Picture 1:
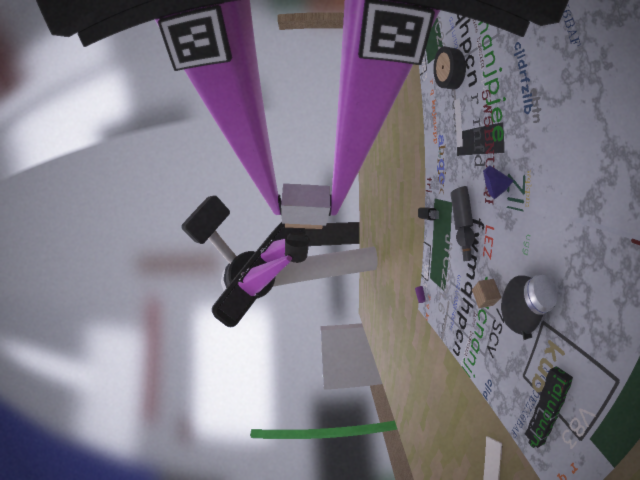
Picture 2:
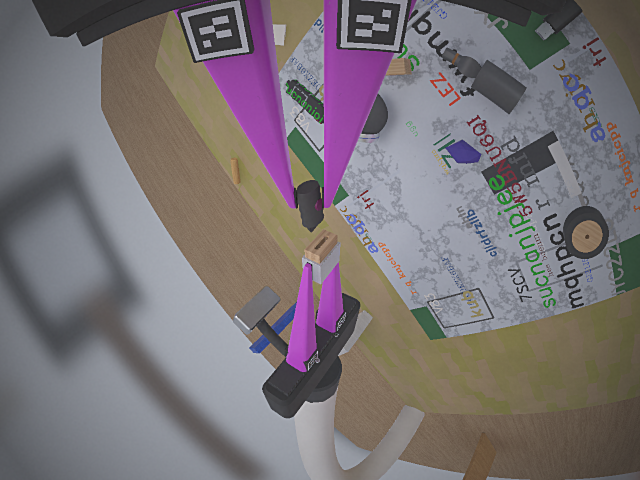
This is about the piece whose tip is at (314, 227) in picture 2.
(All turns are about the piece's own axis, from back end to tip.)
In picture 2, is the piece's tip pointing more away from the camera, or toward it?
away
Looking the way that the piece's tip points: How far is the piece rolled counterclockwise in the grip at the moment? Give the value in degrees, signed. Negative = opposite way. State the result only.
-28
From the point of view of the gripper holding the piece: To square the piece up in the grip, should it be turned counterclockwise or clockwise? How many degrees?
counterclockwise, 28°
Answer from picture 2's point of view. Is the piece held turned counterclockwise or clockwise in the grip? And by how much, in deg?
clockwise, 28°
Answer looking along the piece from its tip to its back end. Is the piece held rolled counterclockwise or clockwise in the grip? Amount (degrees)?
counterclockwise, 28°
